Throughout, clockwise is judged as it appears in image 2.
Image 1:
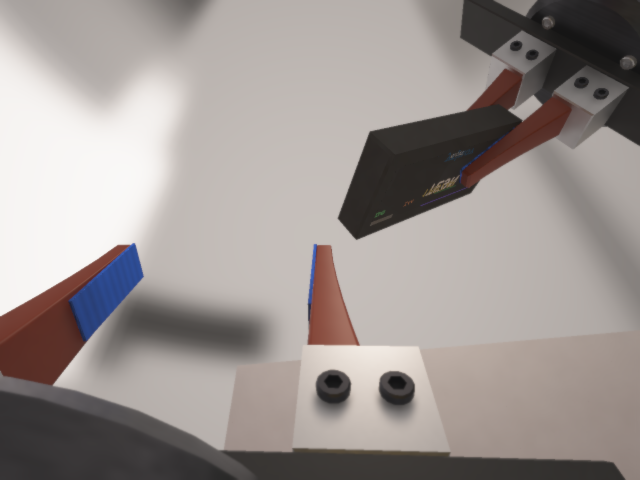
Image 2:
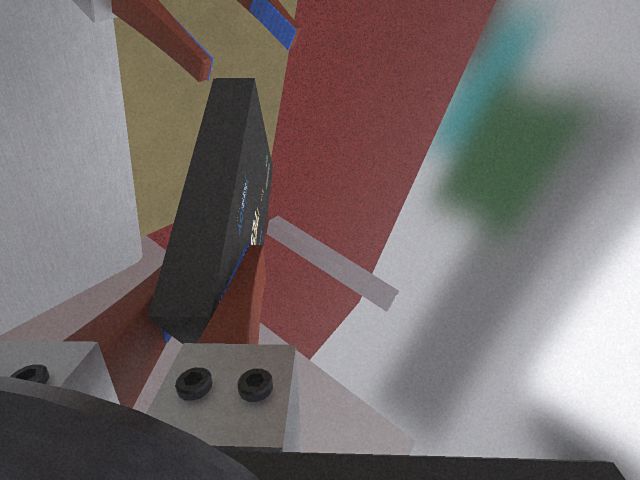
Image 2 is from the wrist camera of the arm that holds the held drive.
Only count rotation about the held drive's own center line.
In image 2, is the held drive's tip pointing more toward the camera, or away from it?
away
